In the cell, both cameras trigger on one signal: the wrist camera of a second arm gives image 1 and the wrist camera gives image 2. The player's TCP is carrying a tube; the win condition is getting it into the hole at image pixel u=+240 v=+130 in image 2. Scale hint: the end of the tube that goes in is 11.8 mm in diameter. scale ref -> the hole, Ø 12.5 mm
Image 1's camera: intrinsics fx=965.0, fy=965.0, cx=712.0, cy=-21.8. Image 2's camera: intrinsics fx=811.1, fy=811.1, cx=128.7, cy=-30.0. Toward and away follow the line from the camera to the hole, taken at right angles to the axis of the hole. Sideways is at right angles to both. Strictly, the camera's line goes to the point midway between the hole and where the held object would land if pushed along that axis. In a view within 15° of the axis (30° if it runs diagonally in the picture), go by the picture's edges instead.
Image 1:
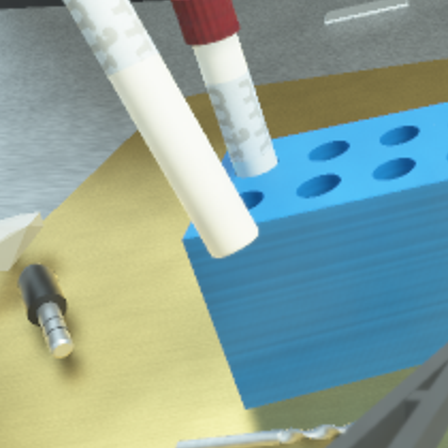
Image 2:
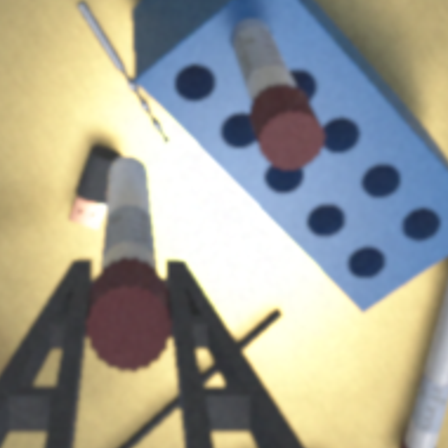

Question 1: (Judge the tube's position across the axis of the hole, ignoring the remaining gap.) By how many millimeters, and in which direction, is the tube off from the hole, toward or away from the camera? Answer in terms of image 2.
6 mm away from the camera
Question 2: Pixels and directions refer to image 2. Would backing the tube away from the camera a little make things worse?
Yes
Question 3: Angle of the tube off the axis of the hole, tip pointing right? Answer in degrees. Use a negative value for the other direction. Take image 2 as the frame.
-2
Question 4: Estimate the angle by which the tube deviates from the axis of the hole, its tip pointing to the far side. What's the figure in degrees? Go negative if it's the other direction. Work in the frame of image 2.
+18
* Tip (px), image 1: [237, 245]
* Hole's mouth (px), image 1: [318, 185]
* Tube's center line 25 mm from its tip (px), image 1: [188, 160]
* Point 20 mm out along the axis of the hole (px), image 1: [299, 124]
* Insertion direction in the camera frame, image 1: [0.13, 0.93, 0.34]
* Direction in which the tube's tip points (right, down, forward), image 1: [0.40, 0.90, 0.18]
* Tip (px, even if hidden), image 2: [129, 174]
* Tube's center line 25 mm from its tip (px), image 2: [129, 197]
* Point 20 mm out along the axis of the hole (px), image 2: [250, 166]
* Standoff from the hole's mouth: 5 mm
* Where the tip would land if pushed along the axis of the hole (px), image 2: [128, 164]
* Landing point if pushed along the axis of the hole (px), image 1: [243, 263]
